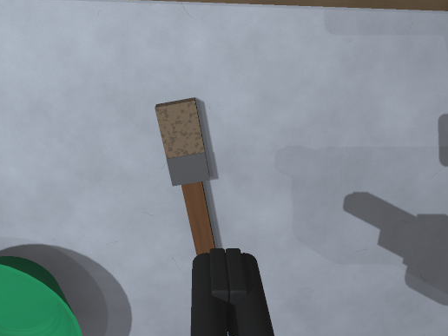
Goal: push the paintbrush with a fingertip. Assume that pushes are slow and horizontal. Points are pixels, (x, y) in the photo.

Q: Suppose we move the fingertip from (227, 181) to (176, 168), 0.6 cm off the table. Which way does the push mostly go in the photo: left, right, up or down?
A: left

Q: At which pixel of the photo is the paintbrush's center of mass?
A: (192, 185)

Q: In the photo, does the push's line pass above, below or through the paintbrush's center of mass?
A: Above it

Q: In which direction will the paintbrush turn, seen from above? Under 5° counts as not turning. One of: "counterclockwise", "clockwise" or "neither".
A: counterclockwise
